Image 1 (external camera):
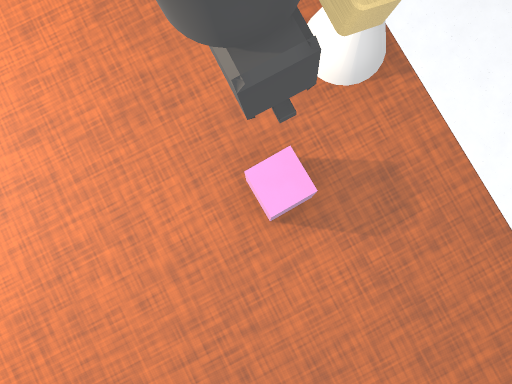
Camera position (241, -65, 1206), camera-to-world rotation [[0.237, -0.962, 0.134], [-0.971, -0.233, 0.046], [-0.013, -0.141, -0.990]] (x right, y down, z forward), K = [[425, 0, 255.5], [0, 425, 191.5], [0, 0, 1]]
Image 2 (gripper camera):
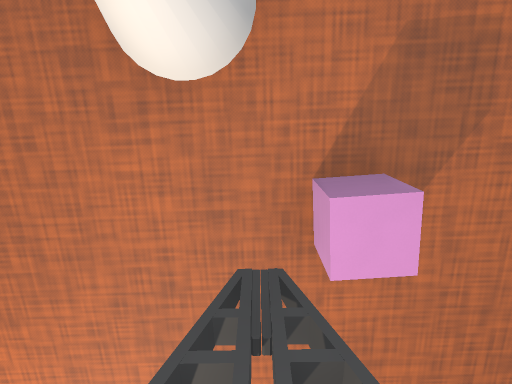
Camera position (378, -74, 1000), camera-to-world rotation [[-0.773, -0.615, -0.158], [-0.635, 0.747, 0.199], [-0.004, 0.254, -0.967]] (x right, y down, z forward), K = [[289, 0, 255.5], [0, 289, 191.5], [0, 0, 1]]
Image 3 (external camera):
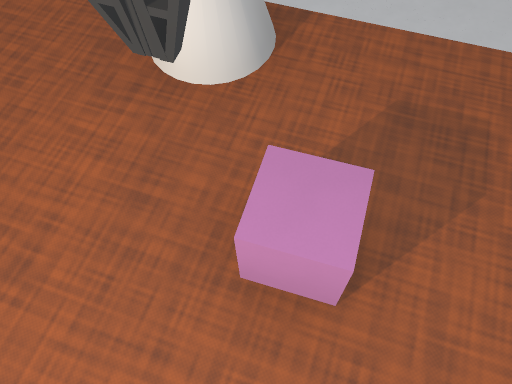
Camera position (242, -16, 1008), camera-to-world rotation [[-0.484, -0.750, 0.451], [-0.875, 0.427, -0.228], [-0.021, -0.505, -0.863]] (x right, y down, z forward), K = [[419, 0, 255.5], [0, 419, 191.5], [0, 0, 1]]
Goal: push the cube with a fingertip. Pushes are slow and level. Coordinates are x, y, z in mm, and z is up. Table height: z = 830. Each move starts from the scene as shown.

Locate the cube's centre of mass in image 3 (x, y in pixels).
(302, 227)

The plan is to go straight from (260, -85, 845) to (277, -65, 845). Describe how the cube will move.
It slides, and turns clockwise by about 30° (seen from above).

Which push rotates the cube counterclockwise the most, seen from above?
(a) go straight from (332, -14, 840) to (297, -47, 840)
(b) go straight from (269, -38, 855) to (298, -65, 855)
(a)

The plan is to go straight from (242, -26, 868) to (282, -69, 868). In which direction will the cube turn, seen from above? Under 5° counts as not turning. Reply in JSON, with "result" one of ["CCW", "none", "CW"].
{"result": "CCW"}

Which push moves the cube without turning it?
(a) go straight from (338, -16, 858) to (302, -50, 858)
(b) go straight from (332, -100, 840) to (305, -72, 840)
(b)

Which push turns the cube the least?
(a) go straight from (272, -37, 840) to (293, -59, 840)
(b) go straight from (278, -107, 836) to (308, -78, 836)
(a)
